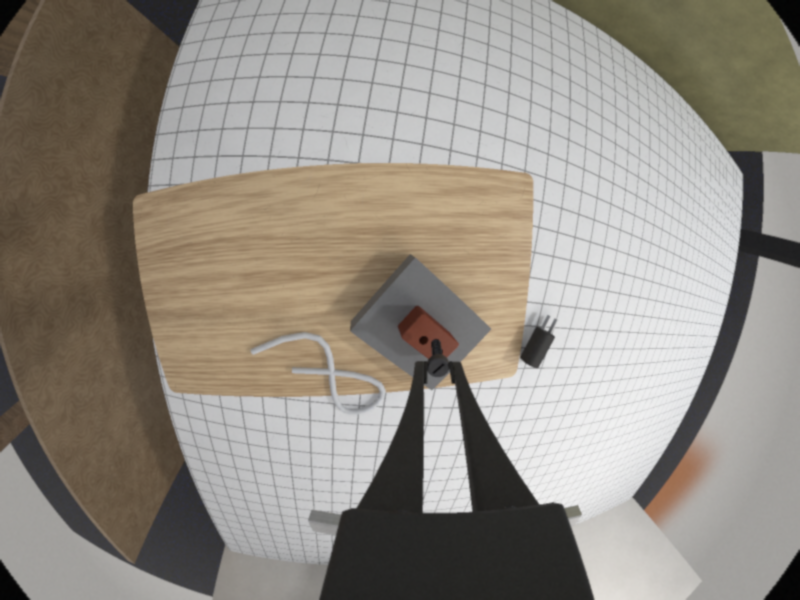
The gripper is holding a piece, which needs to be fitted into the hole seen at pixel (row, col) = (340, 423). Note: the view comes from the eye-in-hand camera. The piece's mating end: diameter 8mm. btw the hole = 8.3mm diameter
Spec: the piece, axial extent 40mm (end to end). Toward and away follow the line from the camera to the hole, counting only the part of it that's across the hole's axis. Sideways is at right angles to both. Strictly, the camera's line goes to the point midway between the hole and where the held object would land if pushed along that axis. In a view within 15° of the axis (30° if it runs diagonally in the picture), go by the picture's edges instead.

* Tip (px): [435, 342]
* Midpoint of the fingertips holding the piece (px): [438, 363]
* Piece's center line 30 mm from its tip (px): [437, 361]
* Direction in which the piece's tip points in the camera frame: [0.08, -0.30, 0.95]
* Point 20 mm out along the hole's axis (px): [429, 350]
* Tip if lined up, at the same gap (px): [427, 347]
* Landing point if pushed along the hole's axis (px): [431, 335]
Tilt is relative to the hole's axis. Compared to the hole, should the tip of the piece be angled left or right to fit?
Left.
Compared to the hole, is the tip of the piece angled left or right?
Right.
